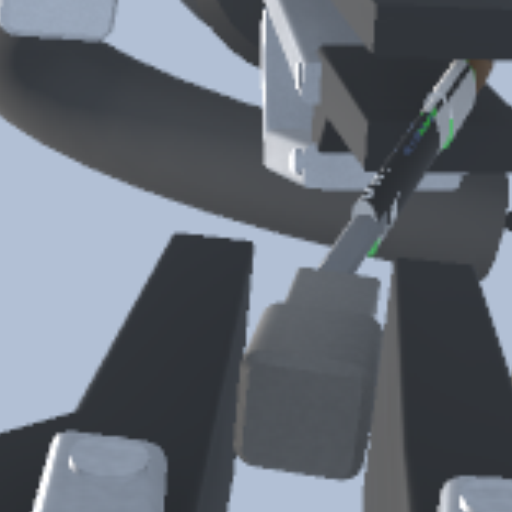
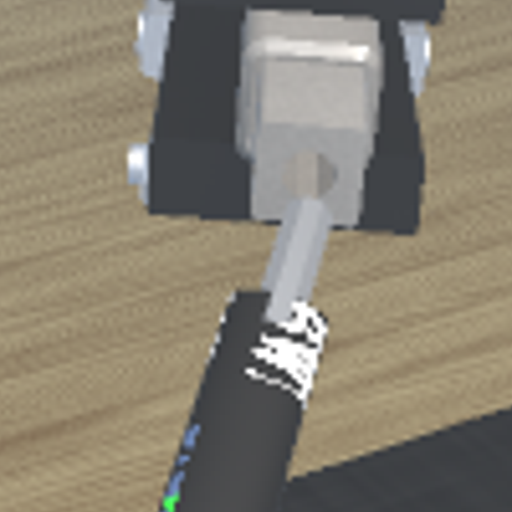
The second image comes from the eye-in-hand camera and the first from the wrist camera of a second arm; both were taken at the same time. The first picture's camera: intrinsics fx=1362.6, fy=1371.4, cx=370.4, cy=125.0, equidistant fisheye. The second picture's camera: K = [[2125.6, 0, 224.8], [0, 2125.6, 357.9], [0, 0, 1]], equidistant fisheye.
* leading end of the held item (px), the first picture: (333, 274)
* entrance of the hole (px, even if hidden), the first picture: (334, 310)
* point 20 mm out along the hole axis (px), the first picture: (355, 242)
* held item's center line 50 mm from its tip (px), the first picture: (453, 98)
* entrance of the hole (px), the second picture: (308, 175)
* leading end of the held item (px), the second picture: (308, 215)
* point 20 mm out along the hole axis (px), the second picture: (309, 305)
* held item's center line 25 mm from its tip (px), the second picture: (235, 452)
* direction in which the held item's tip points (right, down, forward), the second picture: [0.22, -0.67, 0.71]
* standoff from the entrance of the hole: 9 mm
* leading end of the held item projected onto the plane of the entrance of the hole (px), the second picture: (308, 160)
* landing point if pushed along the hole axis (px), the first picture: (322, 307)

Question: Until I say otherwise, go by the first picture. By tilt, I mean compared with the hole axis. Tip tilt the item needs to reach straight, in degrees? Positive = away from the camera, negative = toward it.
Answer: -12°

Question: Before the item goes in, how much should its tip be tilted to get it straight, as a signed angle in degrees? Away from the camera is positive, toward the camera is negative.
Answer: -12°

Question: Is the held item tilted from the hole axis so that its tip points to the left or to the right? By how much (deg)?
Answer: left, 10°

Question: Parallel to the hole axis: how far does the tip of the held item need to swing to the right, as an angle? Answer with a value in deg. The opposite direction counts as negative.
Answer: 10
